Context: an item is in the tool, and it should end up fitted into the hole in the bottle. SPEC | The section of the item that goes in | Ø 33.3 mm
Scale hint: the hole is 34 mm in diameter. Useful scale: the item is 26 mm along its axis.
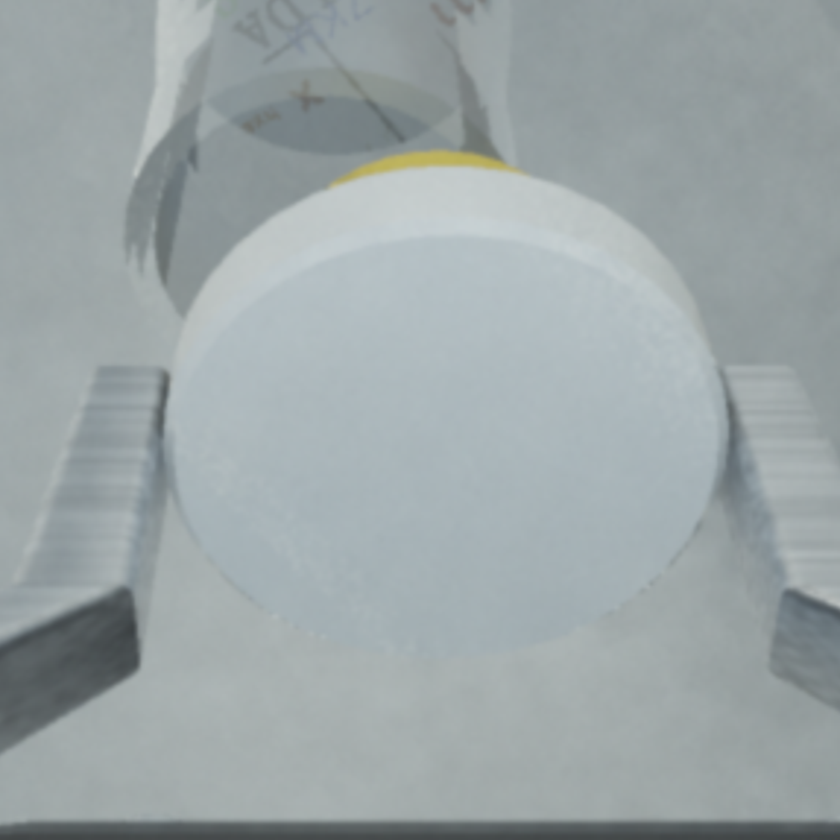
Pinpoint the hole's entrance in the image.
(325, 248)

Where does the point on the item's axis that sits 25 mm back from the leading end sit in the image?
(445, 460)

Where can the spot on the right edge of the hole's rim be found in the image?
(497, 245)

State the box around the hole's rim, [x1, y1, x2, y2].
[154, 95, 497, 385]

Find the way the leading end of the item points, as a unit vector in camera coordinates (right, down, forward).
[0.00, -0.50, 0.87]

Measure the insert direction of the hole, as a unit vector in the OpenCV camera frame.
[0.00, -0.50, 0.87]

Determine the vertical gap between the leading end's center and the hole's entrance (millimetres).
6 mm

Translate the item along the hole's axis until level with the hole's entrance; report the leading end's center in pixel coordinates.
(431, 254)

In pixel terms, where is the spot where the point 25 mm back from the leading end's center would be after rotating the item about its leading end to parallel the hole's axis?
(445, 460)

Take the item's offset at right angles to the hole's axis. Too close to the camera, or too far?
Too far.

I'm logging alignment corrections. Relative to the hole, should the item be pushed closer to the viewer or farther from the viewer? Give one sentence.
It should be pushed closer to the viewer.

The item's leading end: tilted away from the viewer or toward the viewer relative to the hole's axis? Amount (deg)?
0°
